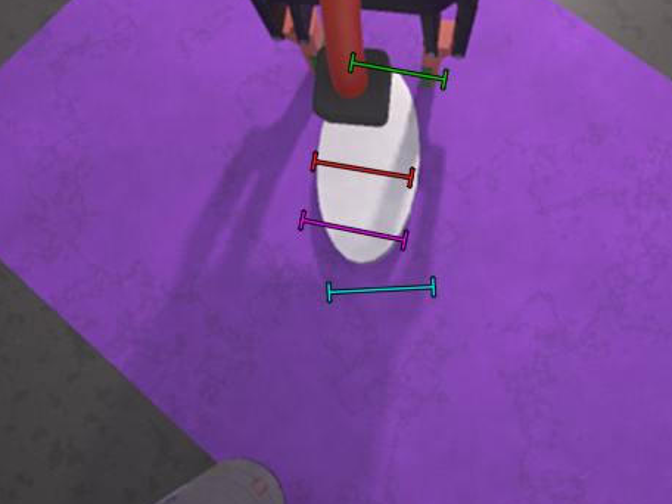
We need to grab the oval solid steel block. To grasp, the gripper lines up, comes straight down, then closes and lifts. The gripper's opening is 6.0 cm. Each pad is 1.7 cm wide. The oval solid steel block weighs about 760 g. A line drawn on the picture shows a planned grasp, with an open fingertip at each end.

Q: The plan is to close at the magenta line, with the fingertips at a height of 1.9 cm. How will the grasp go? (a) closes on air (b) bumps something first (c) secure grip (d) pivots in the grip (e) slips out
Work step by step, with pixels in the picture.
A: Open fingertips: (302, 220) and (404, 240)
Way in: clear.
Between the pads: nothing. They close 0.3 cm short of it.
Answer: a
